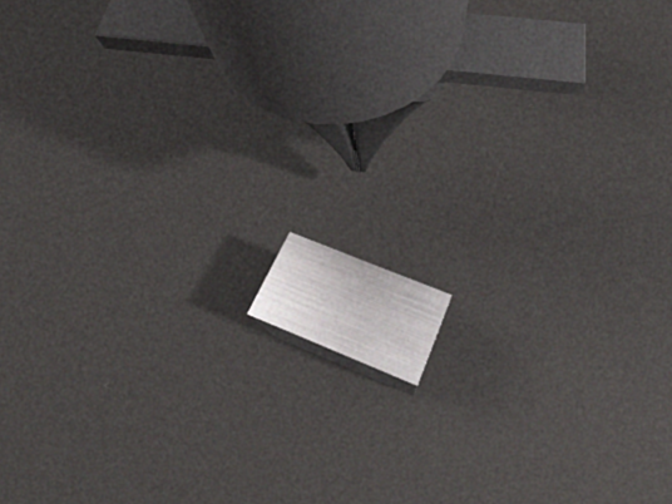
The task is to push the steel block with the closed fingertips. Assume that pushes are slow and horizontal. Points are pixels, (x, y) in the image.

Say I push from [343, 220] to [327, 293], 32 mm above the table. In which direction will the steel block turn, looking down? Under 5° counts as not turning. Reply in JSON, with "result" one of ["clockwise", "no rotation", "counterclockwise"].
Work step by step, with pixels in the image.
In the image, it goes mostly down.
The center of mass is at [355, 318]. Projected to the push's height, it's at [353, 312].
The push's line passes left of the center of mass.
Pushing down, left of the center of mass, turns it counterclockwise.
Answer: {"result": "counterclockwise"}
